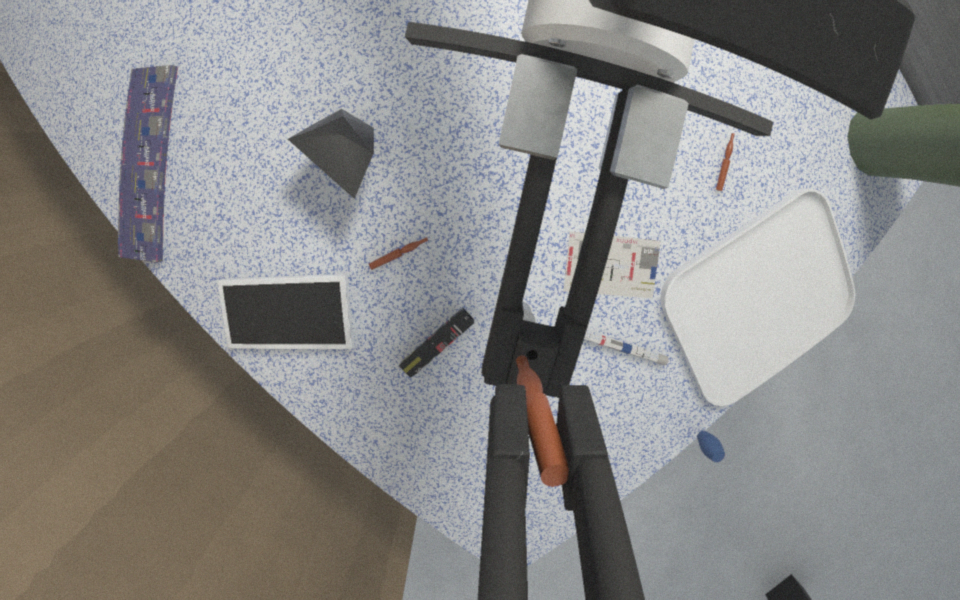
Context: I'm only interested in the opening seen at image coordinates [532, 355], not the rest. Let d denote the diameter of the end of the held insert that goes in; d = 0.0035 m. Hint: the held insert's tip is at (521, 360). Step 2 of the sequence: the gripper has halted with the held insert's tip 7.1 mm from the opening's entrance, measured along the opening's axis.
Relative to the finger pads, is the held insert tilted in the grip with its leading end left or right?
Left

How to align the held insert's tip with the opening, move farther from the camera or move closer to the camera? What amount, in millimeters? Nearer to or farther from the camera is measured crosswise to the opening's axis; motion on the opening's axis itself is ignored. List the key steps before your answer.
Leading end at (521, 360), opening at (532, 355)
Gap along the axis ≈ 7.1 mm
Pushed straight in, it lands at (521, 350)
Its miss has a component of 5.7 px closer to the camera
Scale that way ≈ 2.62 px/mm
Offset = 5.7 / 2.62 = 2.2 mm
=> 2.2 mm farther

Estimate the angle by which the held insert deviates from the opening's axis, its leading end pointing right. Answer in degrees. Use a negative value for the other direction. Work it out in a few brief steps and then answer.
Leading end at (521, 360)
50 mm back along its center line: (550, 456)
If it were straight, that would be at (527, 458)
The difference has a component of 22.8 px right
At about 4.27 px/mm, that's 22.8 / 4.27 = 5.3 mm
Its tail end leans asin(5.3 / 50) = 6° that way, so its leading end points left
=> -6

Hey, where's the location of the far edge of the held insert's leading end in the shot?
(522, 364)

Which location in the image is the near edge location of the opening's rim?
(531, 350)

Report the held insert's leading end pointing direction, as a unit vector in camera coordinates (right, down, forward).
[-0.06, -0.35, 0.94]

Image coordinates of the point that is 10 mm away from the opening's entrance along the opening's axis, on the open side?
(533, 369)

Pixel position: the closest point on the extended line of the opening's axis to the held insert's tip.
(533, 364)
